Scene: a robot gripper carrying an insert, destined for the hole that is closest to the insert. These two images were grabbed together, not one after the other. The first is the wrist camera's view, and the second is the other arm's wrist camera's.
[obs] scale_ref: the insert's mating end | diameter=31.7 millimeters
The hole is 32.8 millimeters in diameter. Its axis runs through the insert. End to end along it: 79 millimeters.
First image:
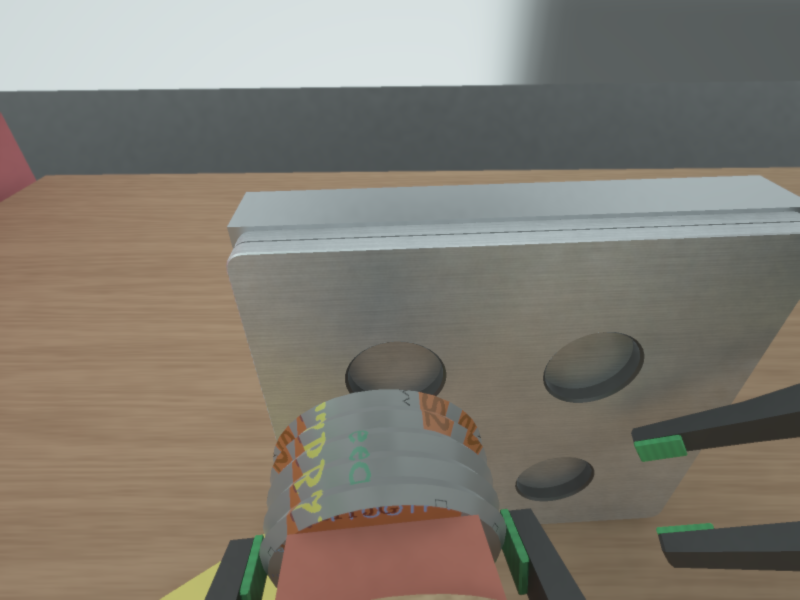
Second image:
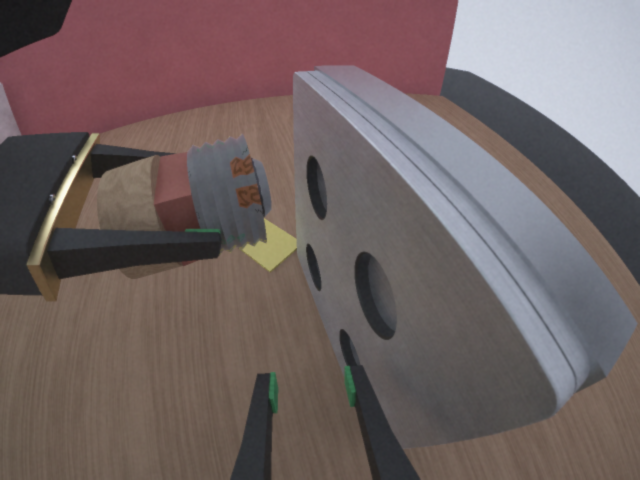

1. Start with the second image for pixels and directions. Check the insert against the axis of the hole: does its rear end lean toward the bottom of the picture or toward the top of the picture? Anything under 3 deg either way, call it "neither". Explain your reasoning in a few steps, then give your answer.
Tip at (265, 185)
50 mm back along its center line: (172, 209)
If it were straight, that would be at (172, 206)
The difference has a component of 3.4 px toward the bottom of the picture
At about 1.95 px/mm, that's 3.4 / 1.95 = 1.7 mm
Its rear end leans asin(1.7 / 50) = 2° that way, so its tip points toward the top of the picture
=> neither

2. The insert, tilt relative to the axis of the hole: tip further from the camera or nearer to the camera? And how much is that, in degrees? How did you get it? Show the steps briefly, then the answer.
If it were straight, the insert would be seen about 85° from end-on
It's seen about 83° from end-on
Its rear end leans 85 - 83 = 2° nearer to the camera, so its tip points further from the camera
=> 2 deg further

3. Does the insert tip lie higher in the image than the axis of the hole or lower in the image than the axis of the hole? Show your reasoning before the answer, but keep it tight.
Tip at (265, 185), hole at (315, 188)
Gap along the axis ≈ 25.5 mm
Pushed straight in, it lands at (312, 177)
Its miss has a component of 11.0 px toward the top of the picture
Scale that way ≈ 1.88 px/mm
Offset = 11.0 / 1.88 = 5.9 mm
=> higher

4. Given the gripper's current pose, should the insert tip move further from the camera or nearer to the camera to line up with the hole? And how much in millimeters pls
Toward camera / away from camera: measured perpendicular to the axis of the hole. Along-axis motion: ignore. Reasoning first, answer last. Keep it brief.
The second image: tip at (265, 185), hole at (315, 188)
The first image: tip at (378, 438), hole at (395, 379)
Let g be the gap along the axis, d the offset away from the second image's camera, and s the offset downward in the second image
s ≈ -5.8 mm
In the second image it looks 25.5 mm out along the axis: 0.96 g + 0.26 d + 0.01 s = 25.5
In the first image it looks -6.2 mm across the axis (right is positive): -0.81 d + 0.59 s = -6.2
Solving: g = 25.7 mm, d = 3.4 mm
=> 3.4 mm nearer
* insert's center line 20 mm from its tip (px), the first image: (382, 504)
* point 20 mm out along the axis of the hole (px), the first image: (398, 427)
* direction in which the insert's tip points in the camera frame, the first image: [-0.10, -0.60, 0.79]
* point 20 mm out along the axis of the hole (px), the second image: (278, 194)
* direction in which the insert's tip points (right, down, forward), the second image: [0.93, -0.25, 0.27]
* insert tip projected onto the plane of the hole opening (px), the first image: (377, 374)
